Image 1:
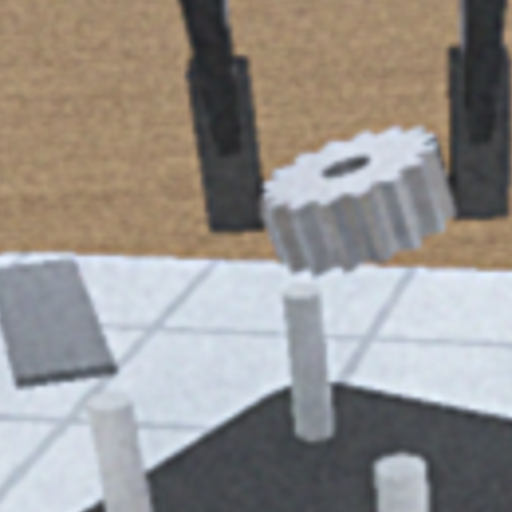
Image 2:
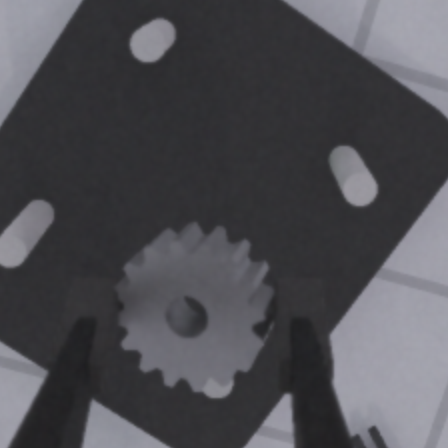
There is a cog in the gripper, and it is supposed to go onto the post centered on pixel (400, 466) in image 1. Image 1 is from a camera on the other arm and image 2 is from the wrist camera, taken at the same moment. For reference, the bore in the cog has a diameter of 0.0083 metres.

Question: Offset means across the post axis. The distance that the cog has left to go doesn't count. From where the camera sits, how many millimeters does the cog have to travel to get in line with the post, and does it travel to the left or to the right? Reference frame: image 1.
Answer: 2.6 mm, to the right

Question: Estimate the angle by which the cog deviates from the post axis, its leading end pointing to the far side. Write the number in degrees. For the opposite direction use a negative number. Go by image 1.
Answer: 1

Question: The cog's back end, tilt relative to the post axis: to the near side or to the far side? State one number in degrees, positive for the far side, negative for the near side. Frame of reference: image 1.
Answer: -1

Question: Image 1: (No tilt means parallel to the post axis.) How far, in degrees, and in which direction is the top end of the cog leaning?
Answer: 14° to the left

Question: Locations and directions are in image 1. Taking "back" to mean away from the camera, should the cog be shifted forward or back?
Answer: forward

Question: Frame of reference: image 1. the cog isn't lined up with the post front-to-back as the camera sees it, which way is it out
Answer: back, away from the camera
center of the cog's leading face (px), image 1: (367, 233)
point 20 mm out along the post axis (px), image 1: (392, 340)
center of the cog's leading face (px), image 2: (203, 294)
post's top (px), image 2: (216, 383)
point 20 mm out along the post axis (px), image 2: (214, 429)
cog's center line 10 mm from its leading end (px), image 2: (187, 315)
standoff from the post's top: 25.2 mm
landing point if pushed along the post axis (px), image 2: (207, 252)
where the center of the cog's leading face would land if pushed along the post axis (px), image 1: (378, 383)
